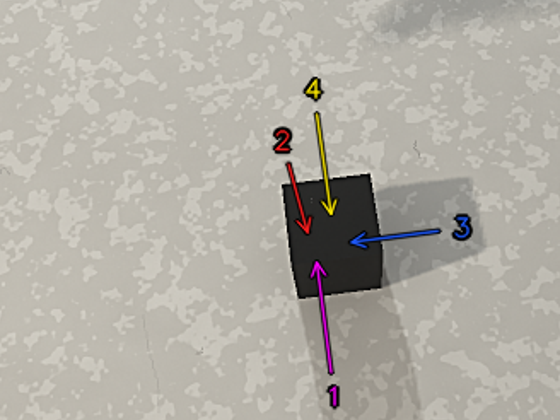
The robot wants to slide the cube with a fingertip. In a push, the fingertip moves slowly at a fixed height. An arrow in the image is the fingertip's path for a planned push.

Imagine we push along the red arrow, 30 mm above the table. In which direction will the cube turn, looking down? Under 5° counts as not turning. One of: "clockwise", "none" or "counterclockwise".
counterclockwise
